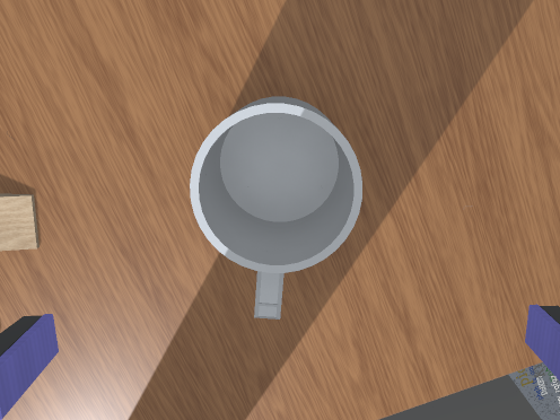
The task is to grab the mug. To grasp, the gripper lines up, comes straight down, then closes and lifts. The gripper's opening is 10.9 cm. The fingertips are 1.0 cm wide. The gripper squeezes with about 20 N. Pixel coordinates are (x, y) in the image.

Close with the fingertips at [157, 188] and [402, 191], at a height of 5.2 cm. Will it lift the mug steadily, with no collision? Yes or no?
Yes
